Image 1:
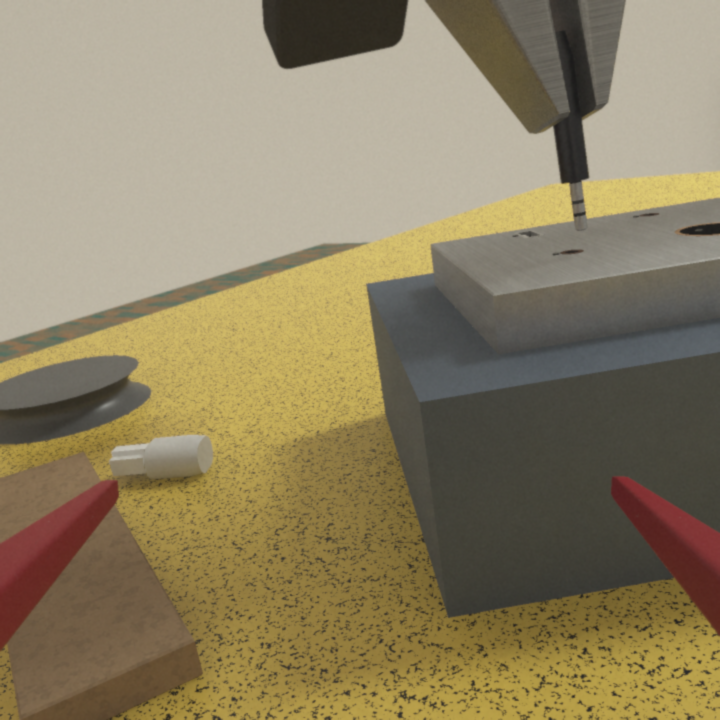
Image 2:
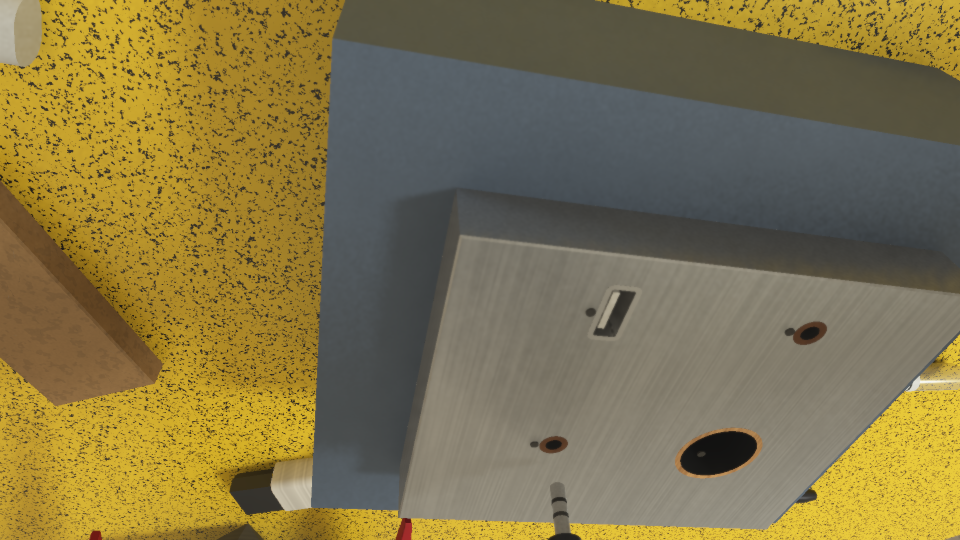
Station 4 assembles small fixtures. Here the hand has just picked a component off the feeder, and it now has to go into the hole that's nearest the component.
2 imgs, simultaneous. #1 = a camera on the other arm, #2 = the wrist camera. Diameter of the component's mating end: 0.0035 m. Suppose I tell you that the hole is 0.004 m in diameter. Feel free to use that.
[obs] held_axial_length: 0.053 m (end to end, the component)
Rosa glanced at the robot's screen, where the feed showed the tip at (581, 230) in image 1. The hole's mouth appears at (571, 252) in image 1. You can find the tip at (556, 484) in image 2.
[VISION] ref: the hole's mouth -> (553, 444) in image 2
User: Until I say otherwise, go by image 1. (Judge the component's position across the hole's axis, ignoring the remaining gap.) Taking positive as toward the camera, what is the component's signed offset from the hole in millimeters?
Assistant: +5.0 mm
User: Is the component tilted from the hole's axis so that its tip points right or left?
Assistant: Right
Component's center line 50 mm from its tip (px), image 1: (557, 44)
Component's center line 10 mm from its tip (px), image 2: (561, 524)
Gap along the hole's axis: 7.0 mm
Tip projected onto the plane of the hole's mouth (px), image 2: (552, 458)
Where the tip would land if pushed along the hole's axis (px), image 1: (583, 254)
